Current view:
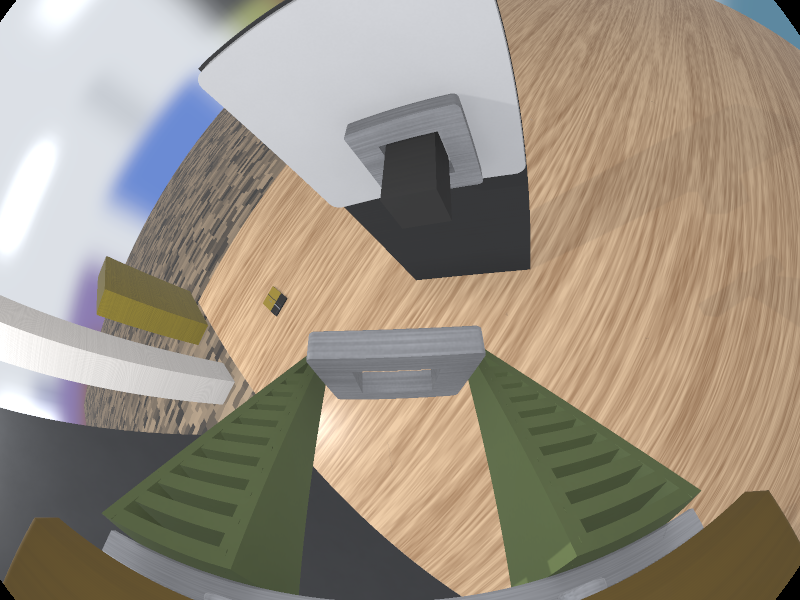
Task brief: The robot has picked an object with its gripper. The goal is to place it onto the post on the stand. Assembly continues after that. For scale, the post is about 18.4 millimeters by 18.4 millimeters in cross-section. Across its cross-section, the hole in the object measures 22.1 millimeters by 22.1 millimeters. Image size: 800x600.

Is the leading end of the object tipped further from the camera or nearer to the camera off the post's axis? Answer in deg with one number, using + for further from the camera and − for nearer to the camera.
14
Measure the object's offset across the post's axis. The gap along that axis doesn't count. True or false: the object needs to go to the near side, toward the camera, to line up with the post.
True
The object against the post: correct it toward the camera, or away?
toward the camera
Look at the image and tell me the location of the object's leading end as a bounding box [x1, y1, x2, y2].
[306, 324, 482, 380]
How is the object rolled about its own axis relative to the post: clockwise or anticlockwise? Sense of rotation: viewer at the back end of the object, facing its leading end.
clockwise
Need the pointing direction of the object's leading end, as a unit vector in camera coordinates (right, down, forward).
[-0.03, -0.85, 0.52]
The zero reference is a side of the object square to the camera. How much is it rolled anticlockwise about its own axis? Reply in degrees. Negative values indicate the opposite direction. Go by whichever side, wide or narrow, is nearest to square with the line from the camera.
0
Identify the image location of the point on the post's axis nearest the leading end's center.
(412, 358)
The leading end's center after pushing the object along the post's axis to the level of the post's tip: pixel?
(403, 218)
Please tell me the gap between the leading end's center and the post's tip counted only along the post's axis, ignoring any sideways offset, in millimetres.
47.3 mm
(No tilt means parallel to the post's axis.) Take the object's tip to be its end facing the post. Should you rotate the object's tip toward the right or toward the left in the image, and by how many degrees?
Toward the right, 5°
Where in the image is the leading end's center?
(396, 359)
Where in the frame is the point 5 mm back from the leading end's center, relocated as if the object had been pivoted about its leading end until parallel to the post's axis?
(395, 376)
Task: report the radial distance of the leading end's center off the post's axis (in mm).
6.9 mm
